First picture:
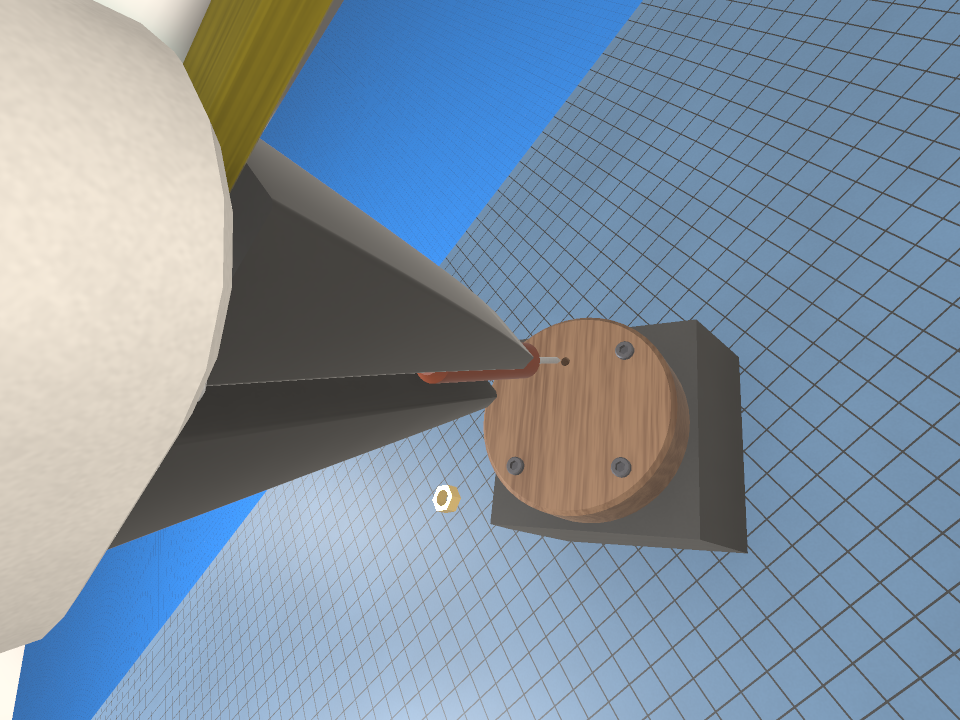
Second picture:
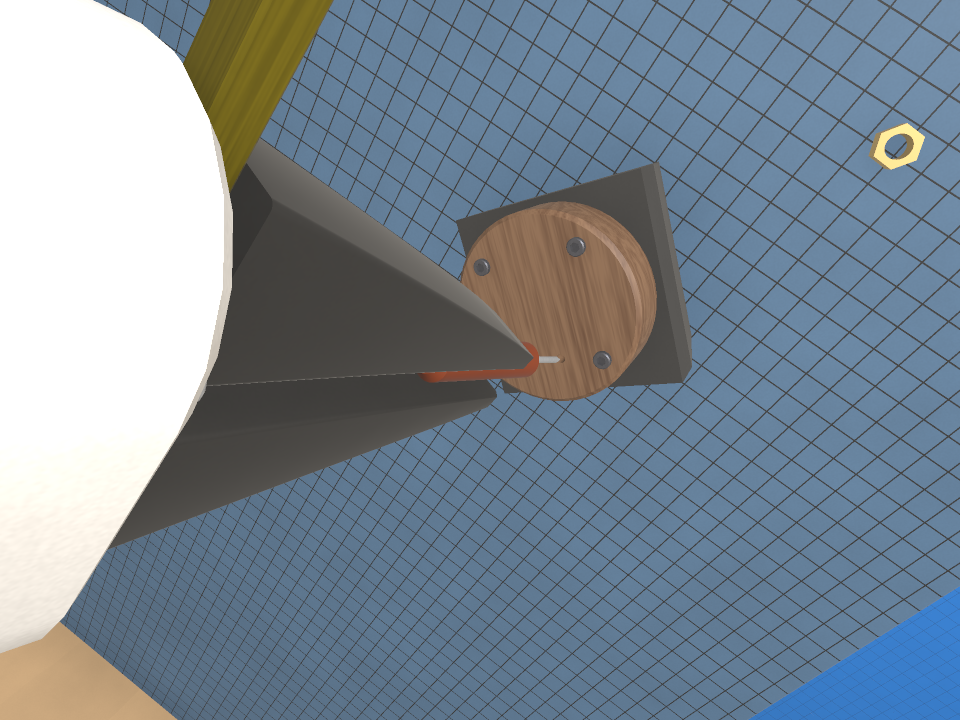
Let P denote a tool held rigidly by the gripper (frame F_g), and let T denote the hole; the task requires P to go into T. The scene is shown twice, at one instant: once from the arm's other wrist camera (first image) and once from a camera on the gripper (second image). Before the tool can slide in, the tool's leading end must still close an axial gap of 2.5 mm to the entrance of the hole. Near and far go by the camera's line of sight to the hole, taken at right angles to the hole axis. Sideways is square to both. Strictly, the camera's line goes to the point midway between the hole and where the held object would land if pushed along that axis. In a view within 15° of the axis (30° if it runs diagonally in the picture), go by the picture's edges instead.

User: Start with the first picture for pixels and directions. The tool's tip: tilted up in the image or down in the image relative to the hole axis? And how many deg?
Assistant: up, 16°
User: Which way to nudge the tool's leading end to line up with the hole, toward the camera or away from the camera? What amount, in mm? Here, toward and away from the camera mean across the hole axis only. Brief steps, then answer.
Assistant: The first picture: tip at (560,360), hole at (565,361)
The second picture: tip at (559,359), hole at (560,358)
Let g be the gap along the axis, d the offset away from the first picture's camera, and s the offset downward in the first picture
s ≈ 0.9 mm
In the first picture it looks 1.5 mm out along the axis: 0.52 g + 0.85 d = 1.5
In the second picture it looks 0.5 mm out along the axis: 0.53 g - 0.22 d - 0.82 s = 0.5
Solving: g = 2.4 mm, d = 0.3 mm
Answer: toward, 0.3 mm
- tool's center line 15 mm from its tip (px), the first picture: (540,360)
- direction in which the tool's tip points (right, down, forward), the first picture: [0.54, 0.00, 0.84]
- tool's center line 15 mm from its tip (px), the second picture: (539,359)
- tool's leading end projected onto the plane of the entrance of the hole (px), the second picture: (562,357)
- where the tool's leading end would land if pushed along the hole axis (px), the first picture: (563,362)
